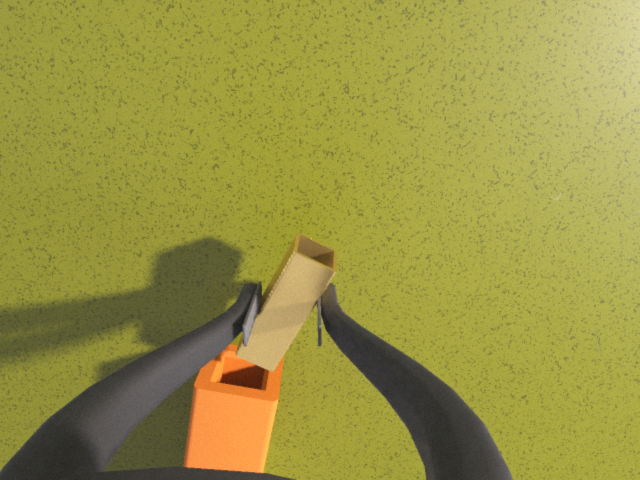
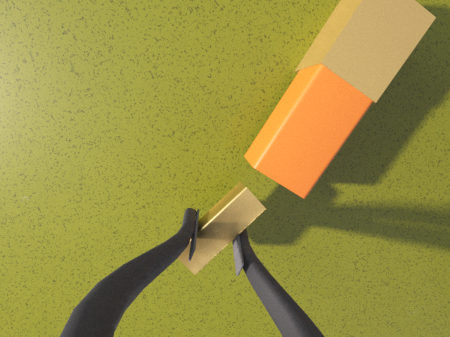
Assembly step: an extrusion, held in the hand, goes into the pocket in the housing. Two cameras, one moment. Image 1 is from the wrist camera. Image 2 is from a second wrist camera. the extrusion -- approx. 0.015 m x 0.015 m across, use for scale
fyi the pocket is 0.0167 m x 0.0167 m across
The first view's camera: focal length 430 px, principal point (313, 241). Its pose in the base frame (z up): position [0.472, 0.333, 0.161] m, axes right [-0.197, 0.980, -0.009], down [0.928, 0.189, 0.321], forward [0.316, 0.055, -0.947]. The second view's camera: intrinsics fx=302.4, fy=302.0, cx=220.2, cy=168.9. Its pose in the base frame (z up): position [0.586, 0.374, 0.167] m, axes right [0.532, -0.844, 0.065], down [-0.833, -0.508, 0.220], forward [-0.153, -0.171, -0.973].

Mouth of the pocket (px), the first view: (242, 369)
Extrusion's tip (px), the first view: (258, 349)
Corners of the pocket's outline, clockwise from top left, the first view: (225, 352), (266, 360), (261, 386), (216, 379)
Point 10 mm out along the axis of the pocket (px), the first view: (246, 346)
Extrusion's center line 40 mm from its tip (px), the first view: (308, 265)
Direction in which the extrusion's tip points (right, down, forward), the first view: [-0.46, 0.79, 0.40]
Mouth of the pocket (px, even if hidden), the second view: (272, 176)
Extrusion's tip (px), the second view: (252, 194)
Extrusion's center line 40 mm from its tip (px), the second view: (192, 250)
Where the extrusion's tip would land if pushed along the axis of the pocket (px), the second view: (266, 173)
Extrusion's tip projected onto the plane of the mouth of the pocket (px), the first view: (252, 378)

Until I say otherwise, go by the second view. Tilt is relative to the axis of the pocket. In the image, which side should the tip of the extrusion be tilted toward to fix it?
Left

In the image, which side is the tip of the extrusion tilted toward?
Right

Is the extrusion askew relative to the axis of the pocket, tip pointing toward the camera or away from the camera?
Away

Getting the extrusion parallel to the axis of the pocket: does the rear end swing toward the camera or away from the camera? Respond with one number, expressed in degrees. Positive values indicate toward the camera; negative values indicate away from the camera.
-12.1

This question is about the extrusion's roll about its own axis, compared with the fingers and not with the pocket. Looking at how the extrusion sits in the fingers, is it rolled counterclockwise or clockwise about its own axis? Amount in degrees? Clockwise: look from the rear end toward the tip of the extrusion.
Clockwise, 3.2 degrees

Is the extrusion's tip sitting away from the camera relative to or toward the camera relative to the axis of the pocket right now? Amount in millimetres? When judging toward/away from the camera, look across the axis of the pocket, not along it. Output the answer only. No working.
Toward, 6 mm

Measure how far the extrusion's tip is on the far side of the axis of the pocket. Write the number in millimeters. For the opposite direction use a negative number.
-6

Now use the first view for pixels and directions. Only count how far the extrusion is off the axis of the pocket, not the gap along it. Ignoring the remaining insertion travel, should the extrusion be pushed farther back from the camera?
Yes.

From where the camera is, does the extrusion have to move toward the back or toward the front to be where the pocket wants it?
back
